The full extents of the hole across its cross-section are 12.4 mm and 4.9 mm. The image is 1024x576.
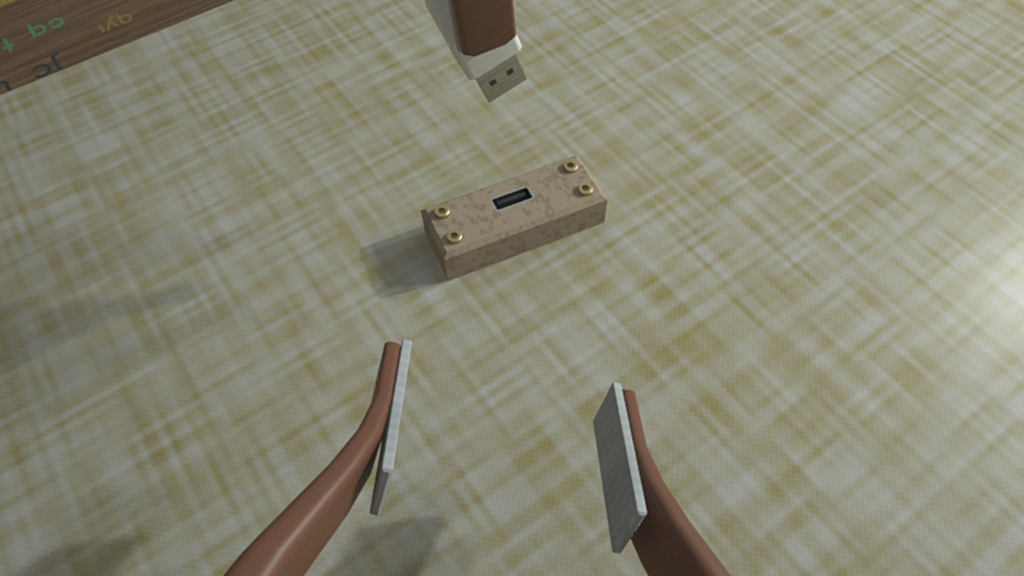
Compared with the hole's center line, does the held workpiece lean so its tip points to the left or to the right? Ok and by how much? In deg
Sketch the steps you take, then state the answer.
Tip at [505, 86]
10 mm back along its center line: [492, 60]
If it were straight, that would be at [504, 56]
The difference has a component of 11.8 px to the left
At about 3.89 px/mm, that's 11.8 / 3.89 = 3.0 mm
Its back end leans asin(3.0 / 10) = 17° that way, so its tip points to the right
Answer: 17 deg right
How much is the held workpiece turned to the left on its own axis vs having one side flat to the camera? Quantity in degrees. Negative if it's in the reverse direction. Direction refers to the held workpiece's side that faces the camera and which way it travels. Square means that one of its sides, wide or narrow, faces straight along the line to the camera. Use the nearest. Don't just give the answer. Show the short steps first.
Across its tip, its midline runs from [486, 98] to [524, 74]
Square to the camera, that would run from [485, 97] to [524, 76]
So it's rolled about 6° to the right
Answer: -6
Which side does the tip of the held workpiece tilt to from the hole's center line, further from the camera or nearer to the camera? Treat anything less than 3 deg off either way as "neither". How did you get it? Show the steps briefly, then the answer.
Tip at [505, 86]
10 mm back along its center line: [492, 60]
If it were straight, that would be at [504, 56]
The difference has a component of 2.3 px nearer to the camera
At about 2.61 px/mm, that's 2.3 / 2.61 = 0.9 mm
Its back end leans asin(0.9 / 10) = 5° that way, so its tip points further from the camera
Answer: further
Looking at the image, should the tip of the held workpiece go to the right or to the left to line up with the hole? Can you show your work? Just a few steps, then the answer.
Tip at [505, 86], hole at [512, 198]
Gap along the axis ≈ 42.3 mm
Pushed straight in, it lands at [508, 189]
Its miss has a component of 3.5 px to the left
Scale that way ≈ 3.14 px/mm
Offset = 3.5 / 3.14 = 1.1 mm
Answer: right
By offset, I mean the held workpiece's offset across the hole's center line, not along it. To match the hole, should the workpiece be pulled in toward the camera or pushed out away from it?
Pulled in
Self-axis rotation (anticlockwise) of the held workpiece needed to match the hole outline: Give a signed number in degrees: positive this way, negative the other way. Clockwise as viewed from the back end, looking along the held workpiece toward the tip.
-1
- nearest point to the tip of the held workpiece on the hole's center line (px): [509, 97]
